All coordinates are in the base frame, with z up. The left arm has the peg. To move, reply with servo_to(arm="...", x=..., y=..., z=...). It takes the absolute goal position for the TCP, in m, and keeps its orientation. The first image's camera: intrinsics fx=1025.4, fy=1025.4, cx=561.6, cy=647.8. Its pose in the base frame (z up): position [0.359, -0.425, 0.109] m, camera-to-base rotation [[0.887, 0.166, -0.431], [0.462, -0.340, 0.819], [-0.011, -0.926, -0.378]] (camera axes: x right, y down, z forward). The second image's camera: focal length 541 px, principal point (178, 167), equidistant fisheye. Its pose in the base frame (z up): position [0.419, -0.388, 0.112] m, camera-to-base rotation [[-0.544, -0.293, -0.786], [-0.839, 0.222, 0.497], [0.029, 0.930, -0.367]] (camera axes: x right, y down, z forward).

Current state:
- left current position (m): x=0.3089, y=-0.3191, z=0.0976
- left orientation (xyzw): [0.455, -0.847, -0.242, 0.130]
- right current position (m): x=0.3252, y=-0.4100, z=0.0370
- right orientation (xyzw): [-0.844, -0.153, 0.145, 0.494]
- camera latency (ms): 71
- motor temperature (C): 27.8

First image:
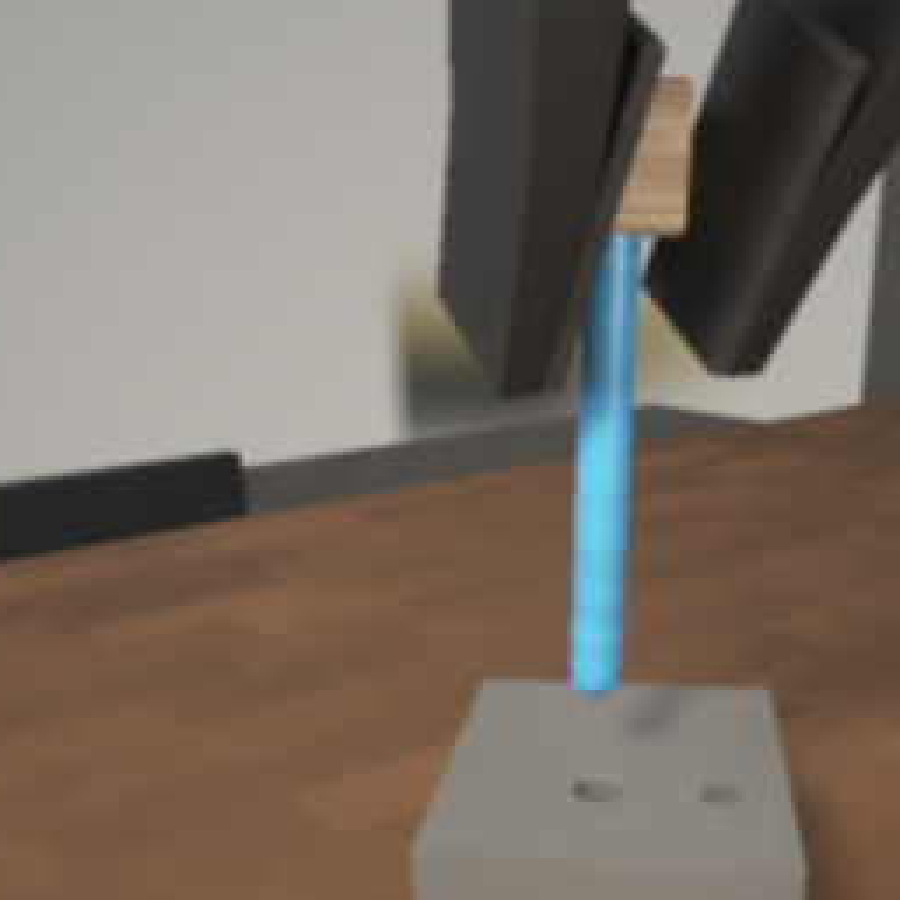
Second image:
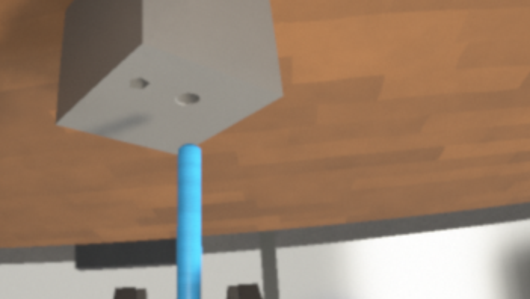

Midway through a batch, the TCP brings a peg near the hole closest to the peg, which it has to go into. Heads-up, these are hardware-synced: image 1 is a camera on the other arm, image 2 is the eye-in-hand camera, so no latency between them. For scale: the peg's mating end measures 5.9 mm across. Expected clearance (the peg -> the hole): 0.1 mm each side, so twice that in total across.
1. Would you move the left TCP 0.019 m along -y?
servo_to(arm="left", x=0.3089, y=-0.3381, z=0.0976)

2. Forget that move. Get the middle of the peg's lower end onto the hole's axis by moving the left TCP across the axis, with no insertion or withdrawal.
servo_to(arm="left", x=0.3096, y=-0.3197, z=0.0976)
